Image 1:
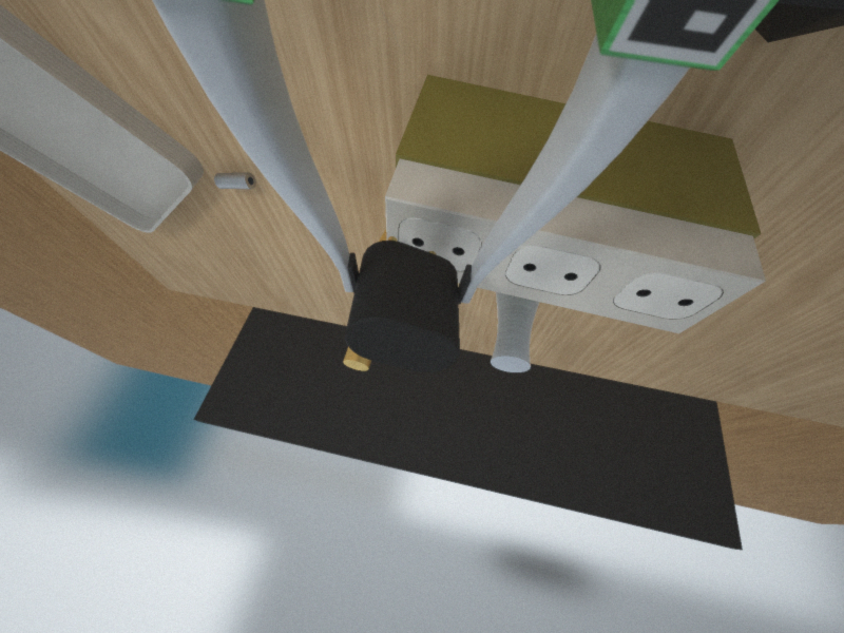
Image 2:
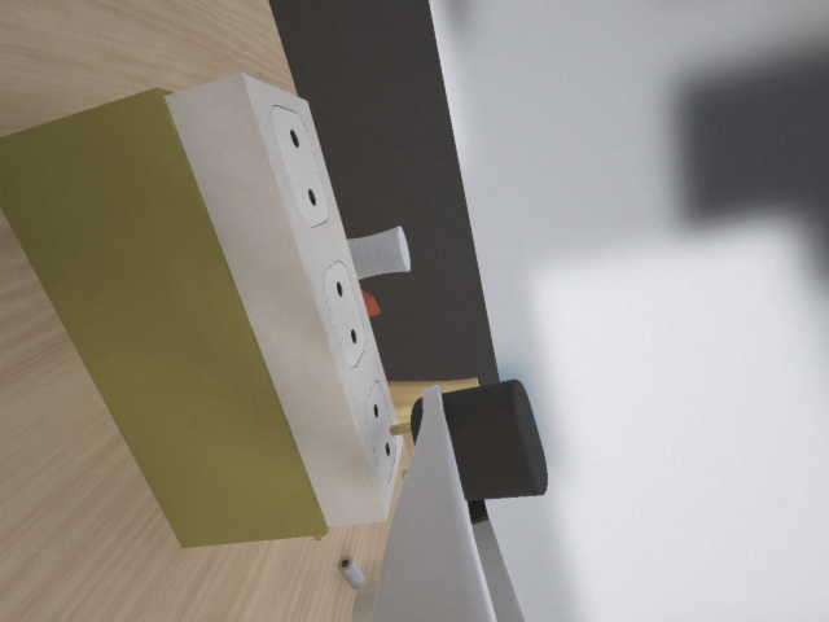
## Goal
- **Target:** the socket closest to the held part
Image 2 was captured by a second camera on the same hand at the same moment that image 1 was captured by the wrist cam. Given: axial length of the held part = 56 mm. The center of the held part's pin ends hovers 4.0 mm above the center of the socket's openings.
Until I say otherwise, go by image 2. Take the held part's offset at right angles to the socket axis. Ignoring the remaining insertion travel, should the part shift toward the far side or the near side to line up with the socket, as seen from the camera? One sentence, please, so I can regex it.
It should shift toward the near side.

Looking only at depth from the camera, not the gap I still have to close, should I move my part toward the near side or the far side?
Toward the near side.

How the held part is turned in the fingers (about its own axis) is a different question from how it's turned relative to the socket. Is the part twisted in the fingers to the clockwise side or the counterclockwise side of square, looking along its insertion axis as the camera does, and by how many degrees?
the clockwise side, 18 degrees

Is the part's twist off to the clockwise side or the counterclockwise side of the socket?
clockwise

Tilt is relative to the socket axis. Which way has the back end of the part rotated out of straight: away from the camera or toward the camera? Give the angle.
Toward the camera, 15°

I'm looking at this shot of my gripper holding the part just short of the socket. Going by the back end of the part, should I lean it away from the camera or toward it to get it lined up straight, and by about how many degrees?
Away from the camera, 15°
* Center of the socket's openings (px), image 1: (438, 246)
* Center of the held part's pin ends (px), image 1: (412, 247)
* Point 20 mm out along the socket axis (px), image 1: (428, 282)
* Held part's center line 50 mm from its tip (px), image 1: (404, 334)
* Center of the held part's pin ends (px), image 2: (397, 452)
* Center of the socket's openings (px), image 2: (382, 430)
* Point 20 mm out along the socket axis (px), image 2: (429, 424)
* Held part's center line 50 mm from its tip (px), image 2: (514, 437)
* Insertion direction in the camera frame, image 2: [-0.97, 0.18, 0.17]
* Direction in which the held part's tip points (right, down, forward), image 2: [-0.87, 0.26, 0.41]
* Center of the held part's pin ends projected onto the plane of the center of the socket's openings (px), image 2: (388, 454)
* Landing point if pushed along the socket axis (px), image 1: (414, 240)
